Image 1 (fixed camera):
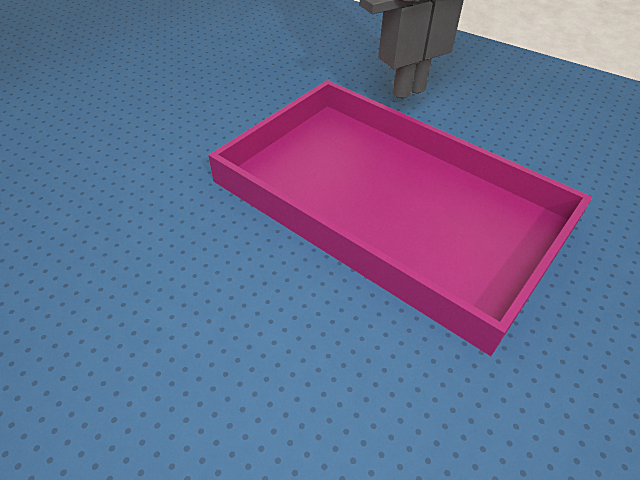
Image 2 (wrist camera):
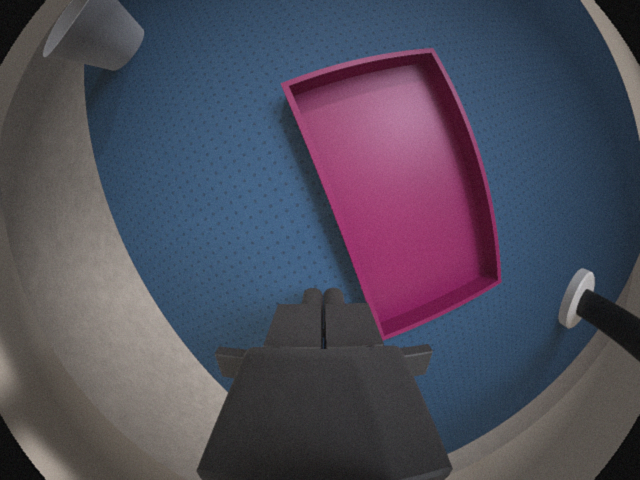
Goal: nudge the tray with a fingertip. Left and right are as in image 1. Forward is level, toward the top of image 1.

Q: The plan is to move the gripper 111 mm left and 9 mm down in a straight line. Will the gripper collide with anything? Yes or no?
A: Yes
